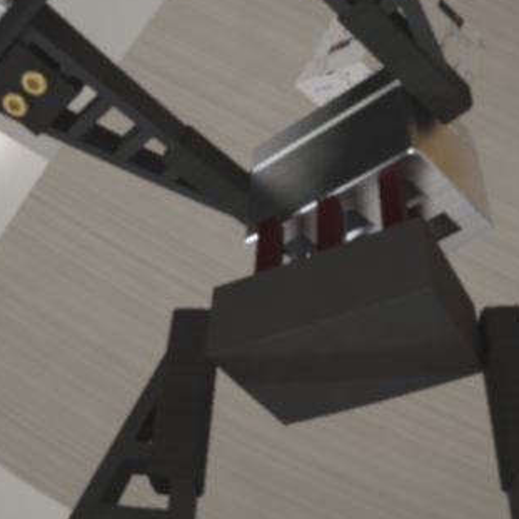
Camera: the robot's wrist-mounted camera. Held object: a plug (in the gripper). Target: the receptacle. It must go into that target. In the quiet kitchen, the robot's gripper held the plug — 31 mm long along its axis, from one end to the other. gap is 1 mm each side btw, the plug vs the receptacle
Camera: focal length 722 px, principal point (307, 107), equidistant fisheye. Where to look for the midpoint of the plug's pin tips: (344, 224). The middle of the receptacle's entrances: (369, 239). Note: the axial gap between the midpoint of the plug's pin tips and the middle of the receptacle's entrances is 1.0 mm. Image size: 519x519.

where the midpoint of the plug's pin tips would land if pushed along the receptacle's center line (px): (344, 220)

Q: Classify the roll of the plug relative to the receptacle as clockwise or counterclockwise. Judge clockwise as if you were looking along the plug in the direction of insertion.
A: clockwise

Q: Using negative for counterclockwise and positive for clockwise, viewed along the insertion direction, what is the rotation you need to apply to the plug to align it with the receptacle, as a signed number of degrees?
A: -12°

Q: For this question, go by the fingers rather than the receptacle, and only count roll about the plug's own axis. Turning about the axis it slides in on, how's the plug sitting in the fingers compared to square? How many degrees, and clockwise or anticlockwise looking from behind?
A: 27 degrees anticlockwise

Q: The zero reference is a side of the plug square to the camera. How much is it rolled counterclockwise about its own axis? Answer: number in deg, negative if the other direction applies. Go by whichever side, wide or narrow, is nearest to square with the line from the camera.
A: 25

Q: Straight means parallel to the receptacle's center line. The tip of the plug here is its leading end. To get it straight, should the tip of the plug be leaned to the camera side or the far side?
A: Lean it 4° to the camera side.

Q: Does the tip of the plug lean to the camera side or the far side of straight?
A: It leans to the far side, by 4°.

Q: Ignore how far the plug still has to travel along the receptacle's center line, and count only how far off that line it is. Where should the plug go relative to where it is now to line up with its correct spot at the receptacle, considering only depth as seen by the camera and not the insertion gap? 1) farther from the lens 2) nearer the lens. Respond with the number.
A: 1

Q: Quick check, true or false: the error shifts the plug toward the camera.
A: True

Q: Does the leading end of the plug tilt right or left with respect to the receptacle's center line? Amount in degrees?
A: 0°
